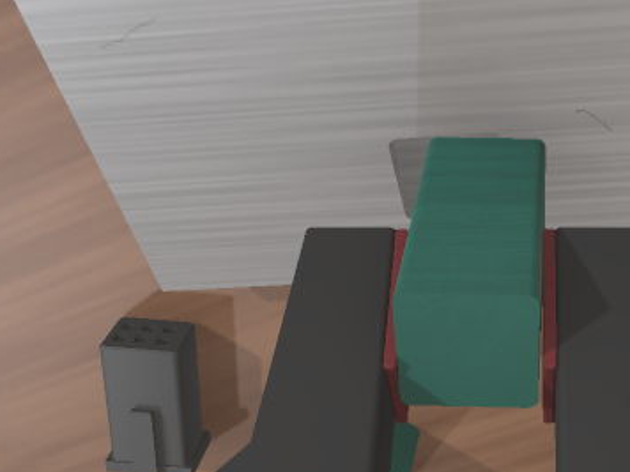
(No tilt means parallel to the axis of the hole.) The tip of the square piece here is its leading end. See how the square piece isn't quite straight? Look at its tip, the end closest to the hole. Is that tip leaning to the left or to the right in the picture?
Right
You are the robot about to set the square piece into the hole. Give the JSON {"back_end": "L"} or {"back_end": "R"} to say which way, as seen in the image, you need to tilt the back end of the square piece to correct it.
{"back_end": "R"}
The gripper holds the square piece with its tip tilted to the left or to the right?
The tip is tilted to the right.
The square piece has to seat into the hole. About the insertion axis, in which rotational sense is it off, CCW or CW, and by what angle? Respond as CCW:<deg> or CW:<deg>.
CW:5
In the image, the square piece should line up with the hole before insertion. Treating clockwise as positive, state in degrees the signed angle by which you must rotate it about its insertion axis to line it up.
-5°
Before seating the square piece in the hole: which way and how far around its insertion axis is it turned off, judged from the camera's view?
clockwise 5°
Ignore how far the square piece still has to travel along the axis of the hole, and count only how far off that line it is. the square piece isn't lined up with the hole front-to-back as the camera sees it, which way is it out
forward, toward the camera
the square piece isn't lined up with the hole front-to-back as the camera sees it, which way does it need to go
back, away from the camera
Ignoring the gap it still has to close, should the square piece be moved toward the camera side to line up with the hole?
No
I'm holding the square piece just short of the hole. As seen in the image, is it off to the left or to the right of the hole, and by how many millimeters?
To the right, 4.2 mm
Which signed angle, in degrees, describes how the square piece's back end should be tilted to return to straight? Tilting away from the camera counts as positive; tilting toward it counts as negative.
+13°
